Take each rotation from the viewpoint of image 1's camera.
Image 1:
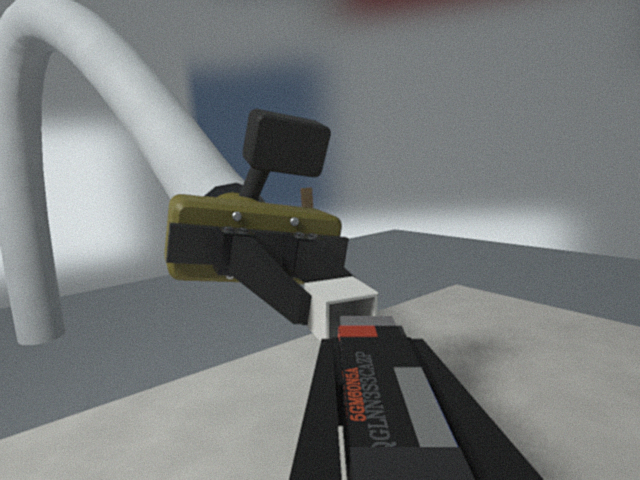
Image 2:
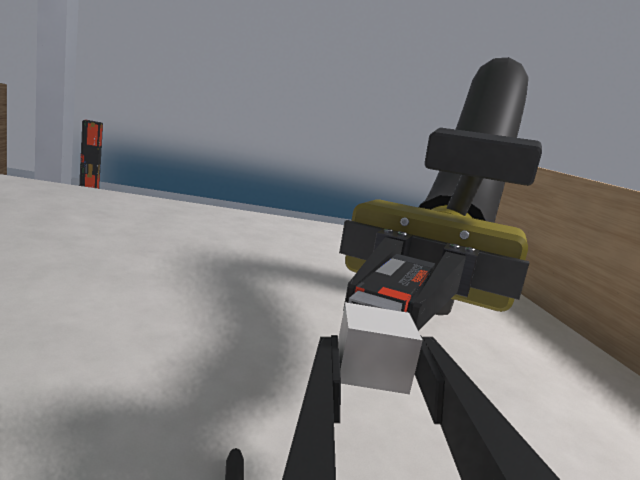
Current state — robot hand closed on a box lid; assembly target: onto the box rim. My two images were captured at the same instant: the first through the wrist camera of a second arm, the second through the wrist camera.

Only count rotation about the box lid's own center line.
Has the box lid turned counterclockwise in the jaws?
Yes
